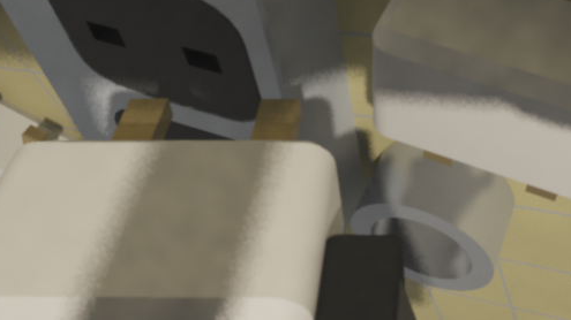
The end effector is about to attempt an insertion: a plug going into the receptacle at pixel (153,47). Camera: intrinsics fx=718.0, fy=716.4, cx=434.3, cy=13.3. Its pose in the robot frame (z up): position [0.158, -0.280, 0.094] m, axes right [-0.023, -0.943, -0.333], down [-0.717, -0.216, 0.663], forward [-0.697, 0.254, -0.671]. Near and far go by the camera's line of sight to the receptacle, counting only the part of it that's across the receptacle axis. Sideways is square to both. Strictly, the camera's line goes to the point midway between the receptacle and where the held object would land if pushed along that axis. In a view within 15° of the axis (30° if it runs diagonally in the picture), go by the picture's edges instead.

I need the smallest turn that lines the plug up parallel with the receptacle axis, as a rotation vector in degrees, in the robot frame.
[-19, -6, 0]
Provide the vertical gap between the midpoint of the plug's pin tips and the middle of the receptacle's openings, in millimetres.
11
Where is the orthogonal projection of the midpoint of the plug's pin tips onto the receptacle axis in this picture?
(115, 90)
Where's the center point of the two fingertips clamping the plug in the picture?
(164, 266)
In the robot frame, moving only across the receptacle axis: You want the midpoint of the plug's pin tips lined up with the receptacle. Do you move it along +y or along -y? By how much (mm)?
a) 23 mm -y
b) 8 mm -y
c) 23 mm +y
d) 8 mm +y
c
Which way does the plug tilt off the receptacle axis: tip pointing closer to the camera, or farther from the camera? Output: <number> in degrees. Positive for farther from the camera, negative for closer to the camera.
16
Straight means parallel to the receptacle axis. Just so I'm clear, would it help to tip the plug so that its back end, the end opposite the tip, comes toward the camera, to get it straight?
No
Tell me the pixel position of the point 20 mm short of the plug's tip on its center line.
(184, 202)
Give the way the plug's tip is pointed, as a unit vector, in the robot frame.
[-0.10, 0.33, -0.94]
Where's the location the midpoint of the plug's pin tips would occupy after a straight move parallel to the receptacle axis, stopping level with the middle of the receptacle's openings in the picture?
(251, 57)
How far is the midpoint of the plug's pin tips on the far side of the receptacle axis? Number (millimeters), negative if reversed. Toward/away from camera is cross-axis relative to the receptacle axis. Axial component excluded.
-17
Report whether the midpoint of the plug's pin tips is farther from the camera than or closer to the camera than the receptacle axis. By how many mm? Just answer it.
17 mm closer
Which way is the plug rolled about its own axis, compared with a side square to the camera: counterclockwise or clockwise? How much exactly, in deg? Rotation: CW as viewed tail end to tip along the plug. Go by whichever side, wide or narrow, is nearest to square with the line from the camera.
23° counterclockwise
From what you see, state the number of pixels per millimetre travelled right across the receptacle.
5.4
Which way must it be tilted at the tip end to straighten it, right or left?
right
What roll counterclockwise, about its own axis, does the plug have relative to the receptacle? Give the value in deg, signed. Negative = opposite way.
0
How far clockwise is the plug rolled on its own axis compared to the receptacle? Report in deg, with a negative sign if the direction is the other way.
0
